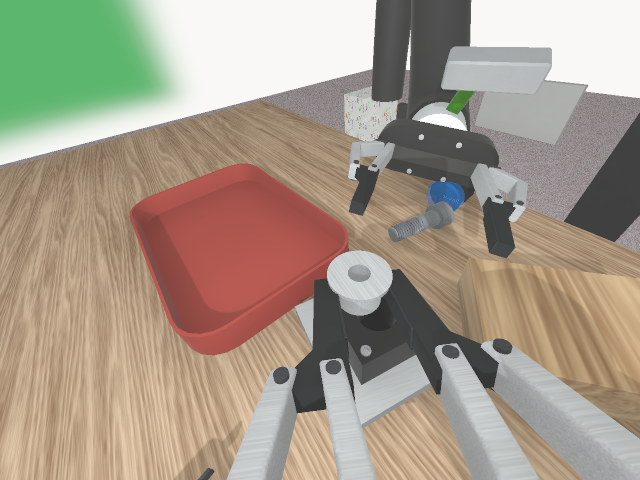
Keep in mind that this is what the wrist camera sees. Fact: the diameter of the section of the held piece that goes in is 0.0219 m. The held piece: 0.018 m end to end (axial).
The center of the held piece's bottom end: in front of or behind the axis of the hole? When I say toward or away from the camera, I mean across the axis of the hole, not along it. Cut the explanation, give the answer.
in front
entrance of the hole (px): [376, 312]
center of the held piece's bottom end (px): [358, 296]
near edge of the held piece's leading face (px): [356, 315]
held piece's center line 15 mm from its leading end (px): [359, 276]
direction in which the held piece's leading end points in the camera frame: [0.08, 0.75, 0.66]
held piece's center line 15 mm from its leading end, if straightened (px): [358, 277]
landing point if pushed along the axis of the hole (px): [357, 326]
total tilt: 1°
